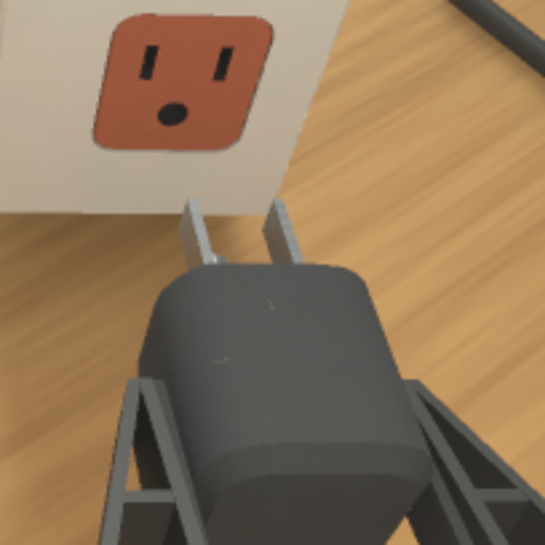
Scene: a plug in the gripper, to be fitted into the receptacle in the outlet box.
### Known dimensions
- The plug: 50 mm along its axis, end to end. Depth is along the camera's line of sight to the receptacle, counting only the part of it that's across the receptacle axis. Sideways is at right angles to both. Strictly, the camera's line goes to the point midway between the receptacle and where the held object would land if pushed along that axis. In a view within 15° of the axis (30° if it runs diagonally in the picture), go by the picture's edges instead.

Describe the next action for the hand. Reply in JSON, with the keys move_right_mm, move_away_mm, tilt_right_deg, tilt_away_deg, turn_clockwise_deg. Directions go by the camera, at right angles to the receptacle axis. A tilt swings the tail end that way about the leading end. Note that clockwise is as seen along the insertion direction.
{"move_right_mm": -0.1, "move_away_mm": 0.3, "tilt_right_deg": 0, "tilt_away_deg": 0, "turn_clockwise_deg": 0}

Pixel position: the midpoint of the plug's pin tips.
(221, 236)

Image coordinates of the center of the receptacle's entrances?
(179, 87)

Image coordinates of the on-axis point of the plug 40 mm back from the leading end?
(283, 459)

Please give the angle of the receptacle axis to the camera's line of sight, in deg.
40.5 degrees

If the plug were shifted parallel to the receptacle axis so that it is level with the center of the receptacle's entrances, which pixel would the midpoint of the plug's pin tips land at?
(179, 86)

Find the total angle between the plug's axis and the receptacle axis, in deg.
0.0 degrees

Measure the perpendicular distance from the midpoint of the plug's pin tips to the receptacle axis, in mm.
0 mm
